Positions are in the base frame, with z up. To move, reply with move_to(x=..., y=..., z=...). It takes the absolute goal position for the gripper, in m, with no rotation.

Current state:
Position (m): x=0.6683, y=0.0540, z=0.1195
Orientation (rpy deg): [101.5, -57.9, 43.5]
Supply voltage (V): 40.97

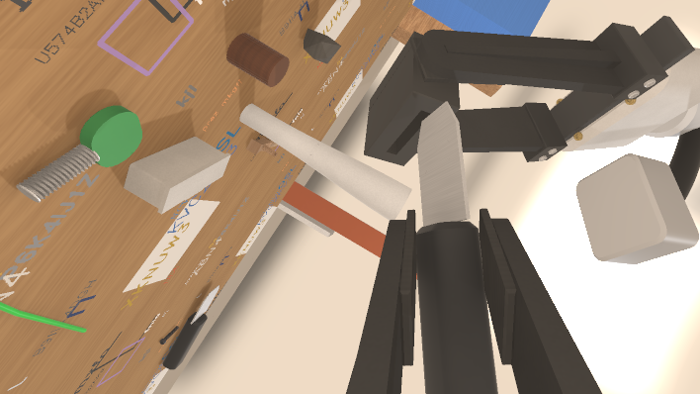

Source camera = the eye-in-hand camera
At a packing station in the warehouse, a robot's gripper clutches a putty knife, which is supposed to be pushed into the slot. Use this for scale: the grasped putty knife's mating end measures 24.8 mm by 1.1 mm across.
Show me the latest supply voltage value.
40.97 V
